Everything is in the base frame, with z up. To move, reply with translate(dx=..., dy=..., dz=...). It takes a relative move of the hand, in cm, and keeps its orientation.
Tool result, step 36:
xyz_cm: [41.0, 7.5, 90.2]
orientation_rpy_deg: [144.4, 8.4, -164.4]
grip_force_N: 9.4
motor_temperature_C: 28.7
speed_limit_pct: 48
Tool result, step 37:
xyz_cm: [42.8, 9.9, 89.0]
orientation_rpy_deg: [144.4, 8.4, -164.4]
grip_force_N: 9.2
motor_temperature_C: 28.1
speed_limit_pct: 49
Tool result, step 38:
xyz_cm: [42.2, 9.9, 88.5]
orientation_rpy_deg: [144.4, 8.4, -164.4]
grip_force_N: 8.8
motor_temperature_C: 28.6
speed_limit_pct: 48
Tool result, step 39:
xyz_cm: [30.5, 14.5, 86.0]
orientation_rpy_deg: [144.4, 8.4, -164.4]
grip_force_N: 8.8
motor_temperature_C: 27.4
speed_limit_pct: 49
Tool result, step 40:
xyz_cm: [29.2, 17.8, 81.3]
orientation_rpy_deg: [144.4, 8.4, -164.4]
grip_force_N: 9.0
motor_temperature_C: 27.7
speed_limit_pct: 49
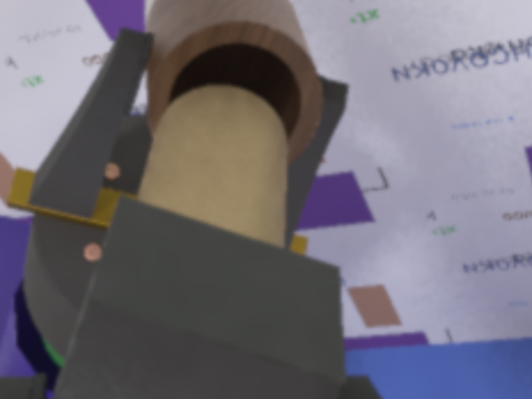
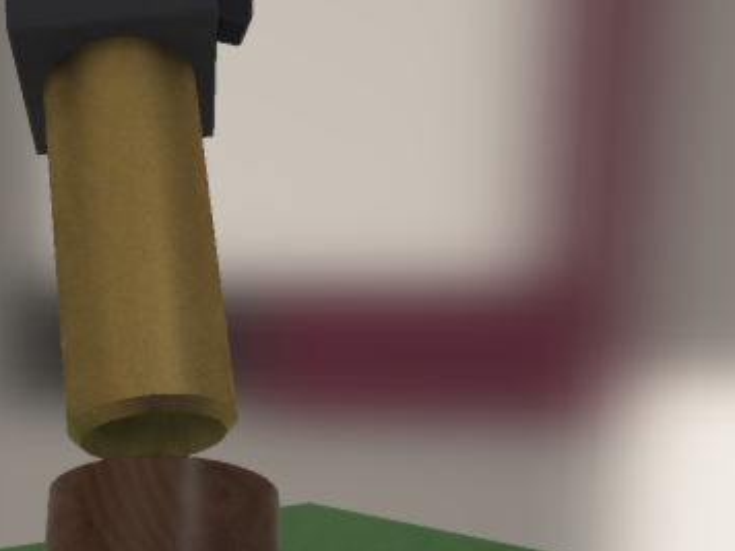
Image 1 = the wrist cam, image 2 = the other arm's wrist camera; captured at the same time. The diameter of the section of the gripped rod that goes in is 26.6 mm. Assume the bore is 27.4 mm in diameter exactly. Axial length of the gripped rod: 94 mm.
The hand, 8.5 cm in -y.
translate(dx=0.0, dy=-8.5, dz=0.0)
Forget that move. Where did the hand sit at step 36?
[41.0, 7.5, 90.2]
